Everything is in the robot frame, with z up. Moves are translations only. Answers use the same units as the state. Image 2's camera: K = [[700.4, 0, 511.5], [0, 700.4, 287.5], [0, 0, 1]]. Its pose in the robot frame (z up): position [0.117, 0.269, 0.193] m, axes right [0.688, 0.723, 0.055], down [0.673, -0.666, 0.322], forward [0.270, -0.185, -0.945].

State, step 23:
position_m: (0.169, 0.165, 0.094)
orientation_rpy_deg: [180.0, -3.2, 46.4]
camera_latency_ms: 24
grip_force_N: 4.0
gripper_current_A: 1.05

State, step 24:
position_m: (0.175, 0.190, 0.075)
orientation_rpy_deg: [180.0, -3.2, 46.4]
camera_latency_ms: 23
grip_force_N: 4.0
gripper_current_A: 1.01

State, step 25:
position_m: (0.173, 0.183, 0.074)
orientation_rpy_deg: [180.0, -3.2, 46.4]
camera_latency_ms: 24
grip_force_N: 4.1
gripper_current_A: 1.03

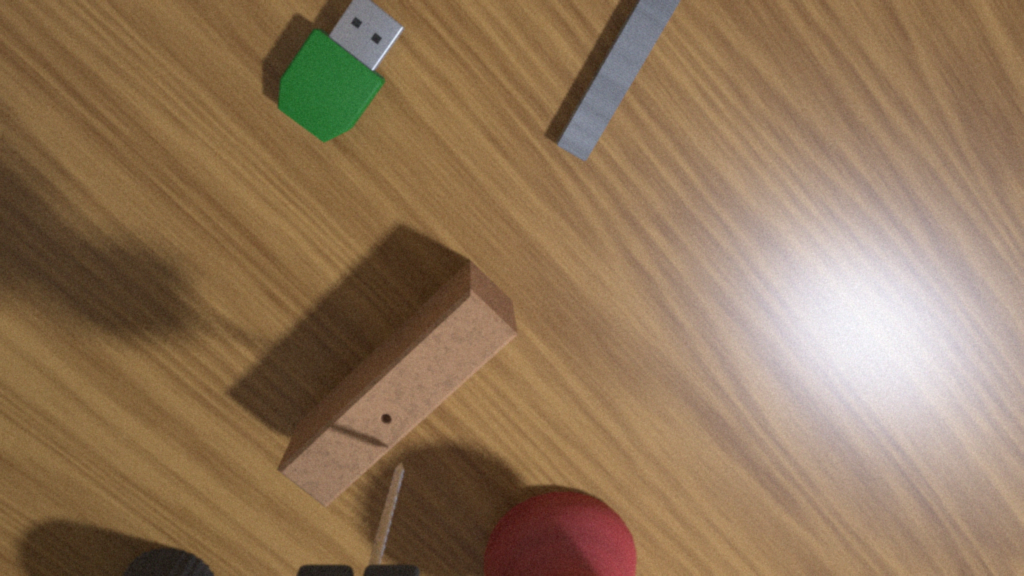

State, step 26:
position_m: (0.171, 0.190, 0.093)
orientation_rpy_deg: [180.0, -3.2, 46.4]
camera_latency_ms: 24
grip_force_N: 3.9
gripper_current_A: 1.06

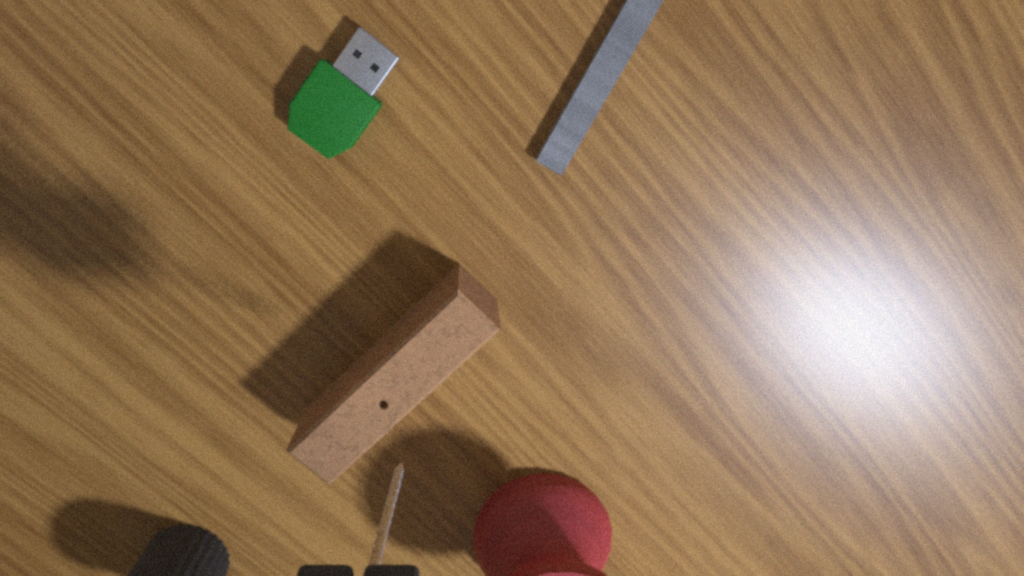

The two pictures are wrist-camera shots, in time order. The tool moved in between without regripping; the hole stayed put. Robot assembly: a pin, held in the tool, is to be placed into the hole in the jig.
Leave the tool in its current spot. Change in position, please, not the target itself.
(0.000, 0.000, 0.000)
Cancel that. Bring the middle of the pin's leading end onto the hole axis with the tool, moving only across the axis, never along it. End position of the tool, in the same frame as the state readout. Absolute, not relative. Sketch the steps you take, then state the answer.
Now at (0.171, 0.190, 0.093)
Move by (-0.007, -0.003, 0.000)
x: 0.171 - 0.007 = 0.164
y: 0.190 - 0.003 = 0.187
z: 0.093 + 0.000 = 0.093
So: (0.164, 0.187, 0.093)
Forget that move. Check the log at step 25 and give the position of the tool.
(0.173, 0.183, 0.074)
